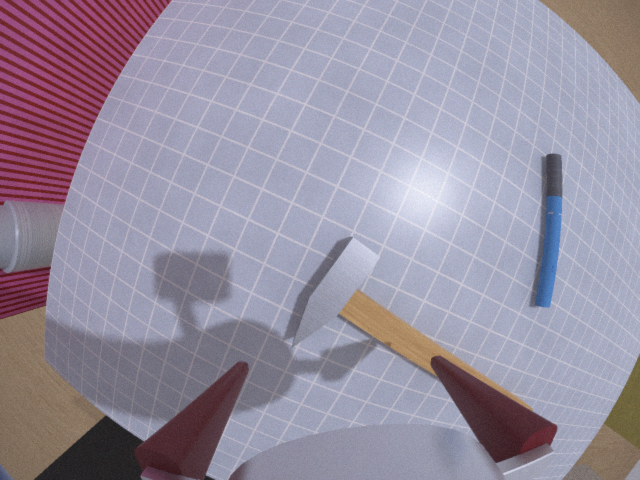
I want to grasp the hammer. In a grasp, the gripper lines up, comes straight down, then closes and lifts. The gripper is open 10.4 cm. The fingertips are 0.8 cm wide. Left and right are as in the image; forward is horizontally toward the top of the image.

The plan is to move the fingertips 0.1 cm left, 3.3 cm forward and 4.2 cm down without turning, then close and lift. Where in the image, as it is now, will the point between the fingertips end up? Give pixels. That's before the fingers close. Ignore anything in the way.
(337, 294)

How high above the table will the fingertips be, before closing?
2.2 cm

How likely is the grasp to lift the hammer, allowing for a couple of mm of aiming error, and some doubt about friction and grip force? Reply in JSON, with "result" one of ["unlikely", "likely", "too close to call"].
{"result": "too close to call"}

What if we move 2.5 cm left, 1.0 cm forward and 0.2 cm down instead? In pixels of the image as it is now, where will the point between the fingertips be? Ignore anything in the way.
(295, 350)

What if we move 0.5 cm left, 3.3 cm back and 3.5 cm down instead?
(329, 386)
